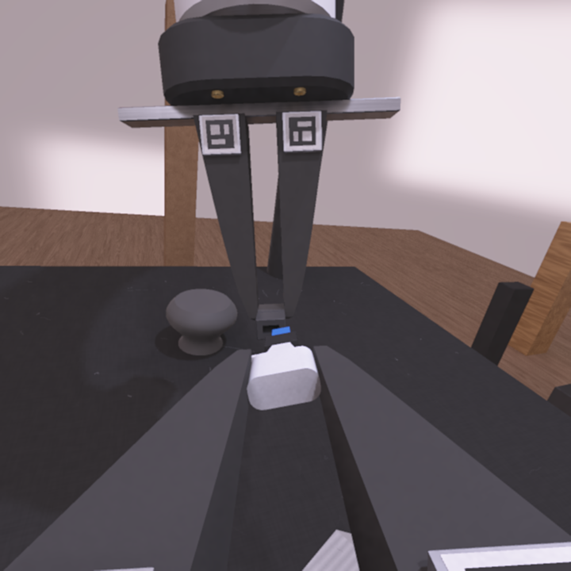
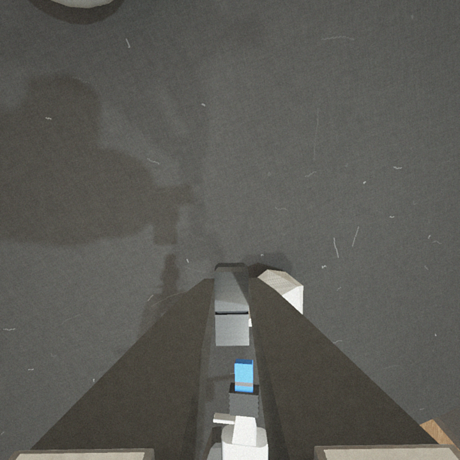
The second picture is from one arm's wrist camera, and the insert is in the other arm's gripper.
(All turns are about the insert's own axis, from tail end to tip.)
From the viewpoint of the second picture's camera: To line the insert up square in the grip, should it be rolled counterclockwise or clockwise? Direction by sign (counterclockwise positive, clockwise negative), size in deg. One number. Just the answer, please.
8.1
